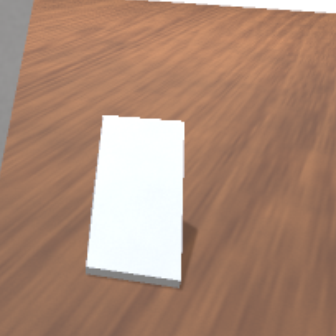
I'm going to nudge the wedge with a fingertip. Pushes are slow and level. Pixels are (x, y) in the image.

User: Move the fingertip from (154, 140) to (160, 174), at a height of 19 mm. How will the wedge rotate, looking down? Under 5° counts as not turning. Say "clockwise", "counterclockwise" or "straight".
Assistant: clockwise
